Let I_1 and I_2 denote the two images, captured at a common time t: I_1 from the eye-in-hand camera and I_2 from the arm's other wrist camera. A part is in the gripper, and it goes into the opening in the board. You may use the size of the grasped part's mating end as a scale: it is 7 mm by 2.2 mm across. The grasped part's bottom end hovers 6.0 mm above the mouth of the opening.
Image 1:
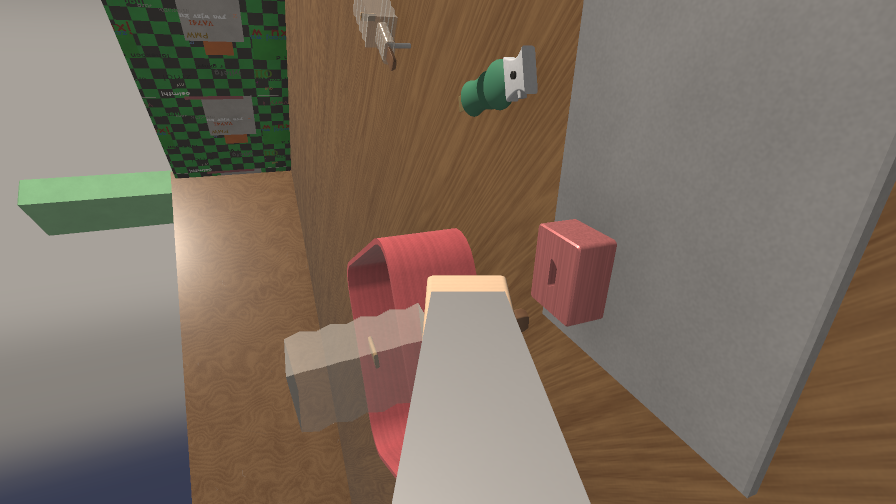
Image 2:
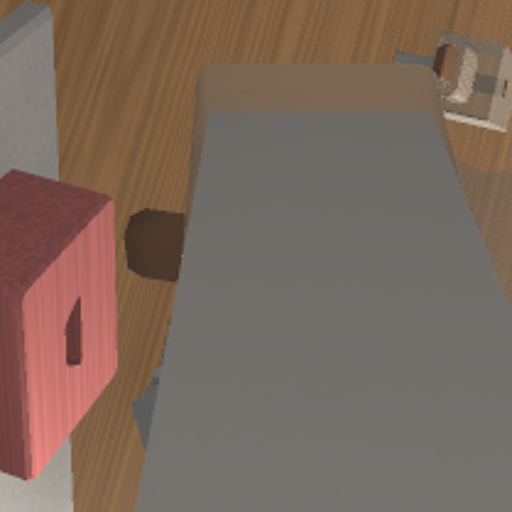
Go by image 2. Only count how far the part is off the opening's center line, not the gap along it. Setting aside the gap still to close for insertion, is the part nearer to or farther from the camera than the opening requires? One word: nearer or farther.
nearer
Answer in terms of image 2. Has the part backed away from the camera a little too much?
No
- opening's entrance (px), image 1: [552, 274]
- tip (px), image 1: [527, 320]
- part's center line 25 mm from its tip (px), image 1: [433, 346]
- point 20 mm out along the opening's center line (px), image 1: [480, 287]
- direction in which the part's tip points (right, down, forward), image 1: [0.94, -0.20, 0.27]
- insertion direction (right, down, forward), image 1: [0.92, -0.14, 0.36]
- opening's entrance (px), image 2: [73, 337]
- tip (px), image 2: [130, 246]
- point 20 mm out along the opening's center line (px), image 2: [277, 401]
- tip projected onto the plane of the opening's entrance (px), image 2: [68, 229]
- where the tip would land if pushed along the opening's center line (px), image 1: [547, 316]
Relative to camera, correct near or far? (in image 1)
Near
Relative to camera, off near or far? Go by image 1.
Far
